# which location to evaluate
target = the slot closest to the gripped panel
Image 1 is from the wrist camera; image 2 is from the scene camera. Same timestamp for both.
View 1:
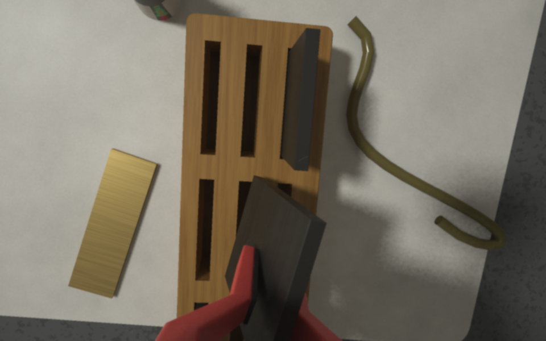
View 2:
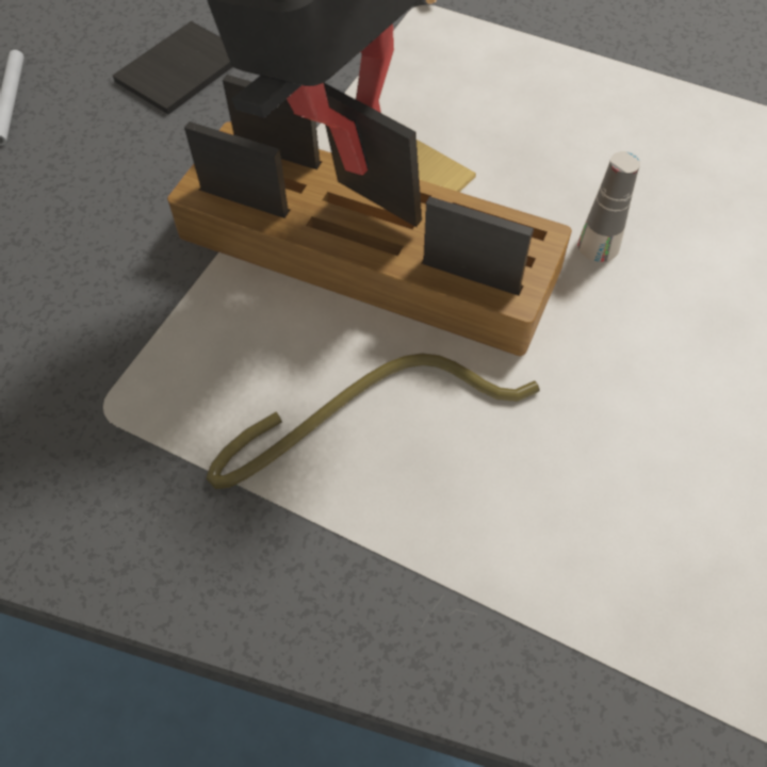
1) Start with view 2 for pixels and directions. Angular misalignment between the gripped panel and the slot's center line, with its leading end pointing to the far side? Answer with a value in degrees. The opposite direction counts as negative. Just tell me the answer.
10.0
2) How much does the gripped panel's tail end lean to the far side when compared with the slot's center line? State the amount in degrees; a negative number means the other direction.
-10.0
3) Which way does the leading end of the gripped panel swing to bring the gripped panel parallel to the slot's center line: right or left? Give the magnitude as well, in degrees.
Left, 4.4 degrees
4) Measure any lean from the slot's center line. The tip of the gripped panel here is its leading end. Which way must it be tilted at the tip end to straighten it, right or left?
left
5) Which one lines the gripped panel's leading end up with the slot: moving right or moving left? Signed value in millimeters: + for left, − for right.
5
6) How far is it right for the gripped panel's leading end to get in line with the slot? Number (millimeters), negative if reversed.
-5
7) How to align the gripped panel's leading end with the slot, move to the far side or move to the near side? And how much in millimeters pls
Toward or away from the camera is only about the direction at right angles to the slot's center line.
Far side, 3 mm
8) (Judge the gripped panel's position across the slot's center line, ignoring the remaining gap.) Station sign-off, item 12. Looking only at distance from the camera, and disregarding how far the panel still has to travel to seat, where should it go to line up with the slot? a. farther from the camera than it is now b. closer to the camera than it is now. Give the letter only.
a
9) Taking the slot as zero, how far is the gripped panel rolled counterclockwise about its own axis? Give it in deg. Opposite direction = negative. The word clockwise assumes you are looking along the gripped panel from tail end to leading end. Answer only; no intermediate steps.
-12.7
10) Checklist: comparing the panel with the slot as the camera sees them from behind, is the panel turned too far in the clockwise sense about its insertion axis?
Yes
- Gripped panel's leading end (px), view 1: (244, 227)
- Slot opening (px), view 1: (243, 232)
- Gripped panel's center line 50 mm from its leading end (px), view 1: (271, 272)
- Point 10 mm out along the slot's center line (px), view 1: (243, 239)
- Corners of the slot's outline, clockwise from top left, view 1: (238, 180), (253, 181), (247, 282), (233, 281)
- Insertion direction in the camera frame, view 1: [-0.08, -0.15, 0.98]
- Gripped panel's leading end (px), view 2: (379, 201)
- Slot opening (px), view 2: (369, 210)
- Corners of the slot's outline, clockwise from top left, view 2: (327, 191), (418, 220), (412, 230), (321, 200)
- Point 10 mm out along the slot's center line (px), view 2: (368, 197)
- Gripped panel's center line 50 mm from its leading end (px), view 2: (370, 141)
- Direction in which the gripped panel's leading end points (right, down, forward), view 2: [0.08, 0.36, 0.93]
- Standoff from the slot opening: 10 mm
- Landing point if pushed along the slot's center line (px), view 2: (379, 213)
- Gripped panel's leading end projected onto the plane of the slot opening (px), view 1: (244, 221)
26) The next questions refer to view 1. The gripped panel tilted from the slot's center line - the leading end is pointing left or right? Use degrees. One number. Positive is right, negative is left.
-10.9
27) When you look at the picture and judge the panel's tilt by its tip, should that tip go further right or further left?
The tip should go further right.
